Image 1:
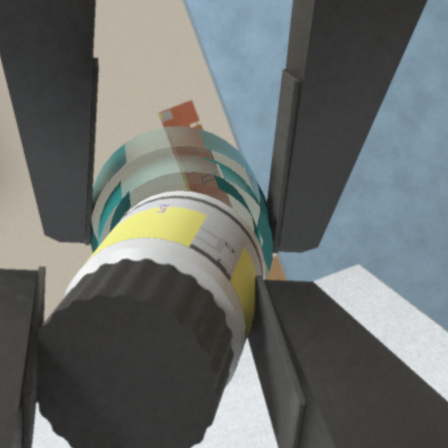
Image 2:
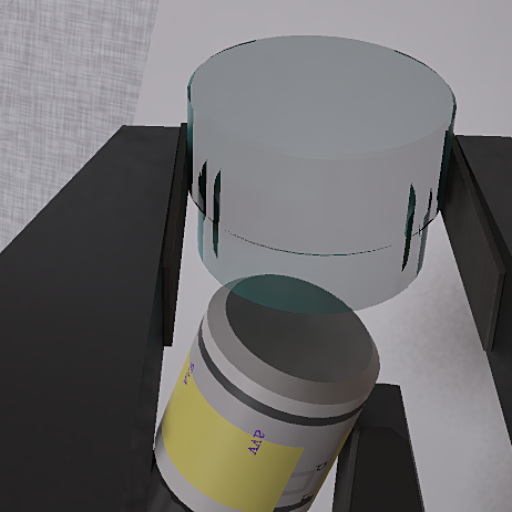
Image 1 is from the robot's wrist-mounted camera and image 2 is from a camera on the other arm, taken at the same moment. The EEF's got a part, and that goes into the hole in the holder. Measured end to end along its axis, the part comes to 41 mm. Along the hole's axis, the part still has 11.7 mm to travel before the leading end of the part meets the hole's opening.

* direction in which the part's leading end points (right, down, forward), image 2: [0.35, -0.84, -0.42]
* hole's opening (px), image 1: (186, 255)
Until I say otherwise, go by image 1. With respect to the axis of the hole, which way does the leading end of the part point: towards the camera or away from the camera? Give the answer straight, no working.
away
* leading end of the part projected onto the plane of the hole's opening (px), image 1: (181, 235)
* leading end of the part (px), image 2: (299, 325)
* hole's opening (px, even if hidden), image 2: (311, 241)
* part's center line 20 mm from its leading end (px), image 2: (253, 425)
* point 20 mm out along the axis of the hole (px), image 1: (197, 305)
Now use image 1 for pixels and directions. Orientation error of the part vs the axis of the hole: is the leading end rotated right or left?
right
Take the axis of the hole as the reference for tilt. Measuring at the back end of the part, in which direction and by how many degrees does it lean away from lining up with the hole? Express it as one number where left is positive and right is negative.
+16°
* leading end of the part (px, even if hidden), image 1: (188, 262)
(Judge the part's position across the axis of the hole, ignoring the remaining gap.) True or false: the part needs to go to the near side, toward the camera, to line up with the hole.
False
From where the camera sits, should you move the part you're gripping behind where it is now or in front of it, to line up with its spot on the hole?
Behind
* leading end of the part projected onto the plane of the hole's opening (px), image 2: (304, 257)
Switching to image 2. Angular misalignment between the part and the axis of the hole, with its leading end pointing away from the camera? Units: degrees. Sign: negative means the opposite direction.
2
